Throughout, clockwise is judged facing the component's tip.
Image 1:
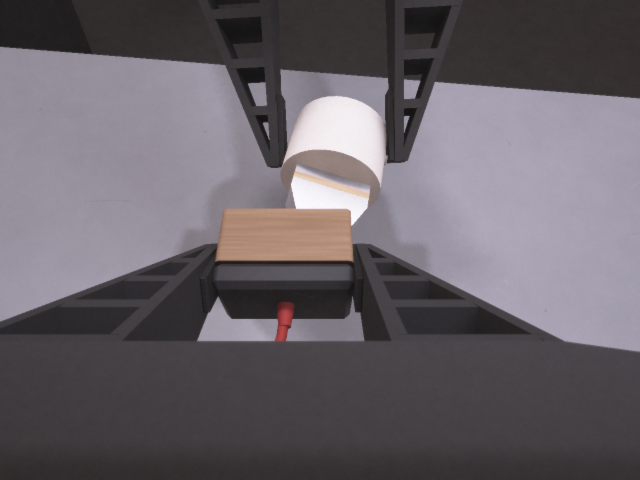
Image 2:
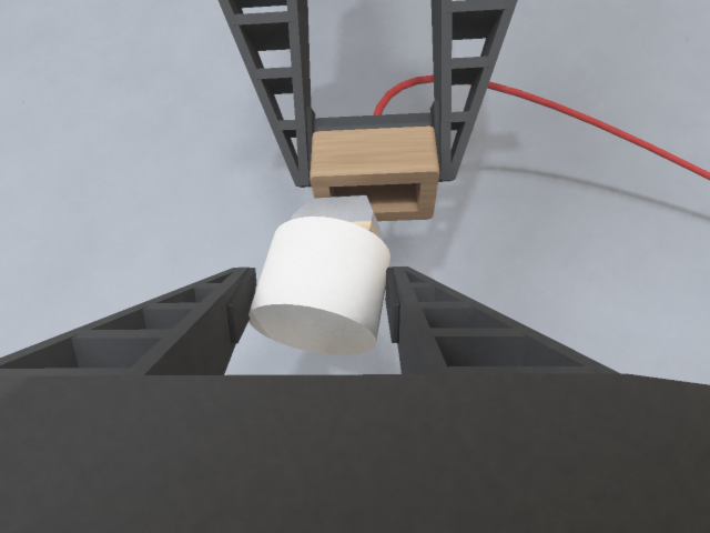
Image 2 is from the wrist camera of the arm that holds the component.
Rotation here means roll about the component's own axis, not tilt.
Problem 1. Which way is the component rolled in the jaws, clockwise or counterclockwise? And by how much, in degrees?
17.1° clockwise
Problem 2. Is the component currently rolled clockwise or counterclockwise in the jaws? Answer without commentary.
Clockwise
